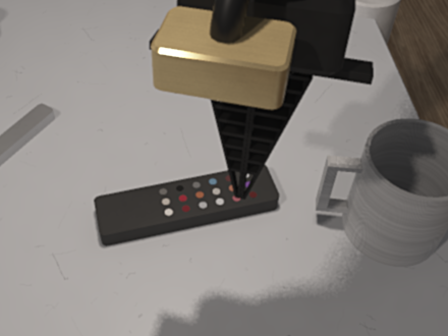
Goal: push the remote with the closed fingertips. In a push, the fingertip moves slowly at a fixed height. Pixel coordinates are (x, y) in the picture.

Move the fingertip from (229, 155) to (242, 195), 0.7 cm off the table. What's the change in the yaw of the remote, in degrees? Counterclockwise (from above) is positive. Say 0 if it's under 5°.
-15
